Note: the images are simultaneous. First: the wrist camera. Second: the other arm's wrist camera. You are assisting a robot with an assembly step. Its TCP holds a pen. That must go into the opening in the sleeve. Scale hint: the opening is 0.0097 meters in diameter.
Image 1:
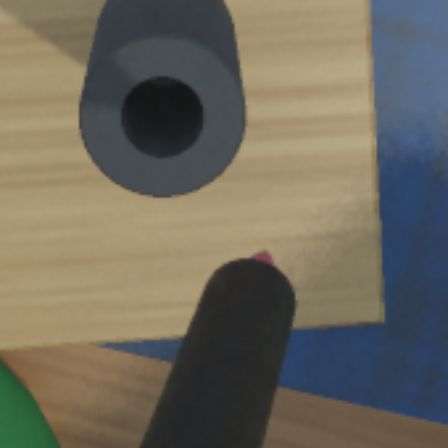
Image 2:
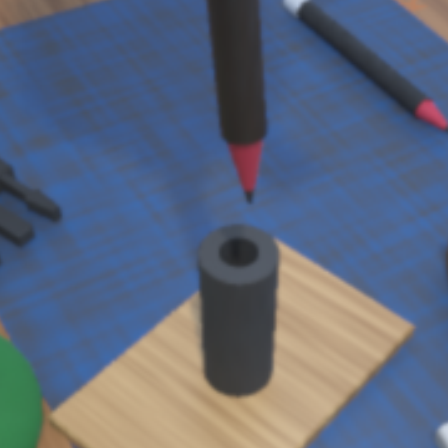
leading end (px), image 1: (265, 253)
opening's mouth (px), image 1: (162, 117)
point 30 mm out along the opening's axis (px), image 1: (159, 185)
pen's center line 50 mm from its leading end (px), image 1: (207, 431)
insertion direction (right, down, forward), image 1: [-0.03, -0.26, 0.96]
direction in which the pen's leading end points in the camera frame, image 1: [0.10, -0.25, 0.96]
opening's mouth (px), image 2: (238, 252)
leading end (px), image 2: (250, 203)
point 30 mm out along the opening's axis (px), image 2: (239, 154)
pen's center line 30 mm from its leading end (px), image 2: (238, 69)
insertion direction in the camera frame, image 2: [-0.06, 0.62, 0.78]
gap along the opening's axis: 28.6 mm
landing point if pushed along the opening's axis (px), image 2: (248, 294)
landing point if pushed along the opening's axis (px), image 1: (254, 181)
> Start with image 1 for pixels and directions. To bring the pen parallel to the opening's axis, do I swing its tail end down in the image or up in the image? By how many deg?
down, 1.1 deg
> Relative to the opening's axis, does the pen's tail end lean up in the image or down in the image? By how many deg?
up, 1.1 deg
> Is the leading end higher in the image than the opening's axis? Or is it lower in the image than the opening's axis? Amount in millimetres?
lower, 7.8 mm
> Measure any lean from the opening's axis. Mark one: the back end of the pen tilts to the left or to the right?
left
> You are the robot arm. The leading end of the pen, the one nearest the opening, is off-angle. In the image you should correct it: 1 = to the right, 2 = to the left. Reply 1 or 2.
2
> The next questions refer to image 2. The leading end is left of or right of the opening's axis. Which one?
right
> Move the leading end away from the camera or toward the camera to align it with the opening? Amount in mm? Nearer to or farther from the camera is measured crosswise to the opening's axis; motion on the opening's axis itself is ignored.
away, 13.1 mm
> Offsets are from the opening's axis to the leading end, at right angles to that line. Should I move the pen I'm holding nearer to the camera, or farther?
I should move it farther.
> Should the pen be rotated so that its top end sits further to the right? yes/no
yes
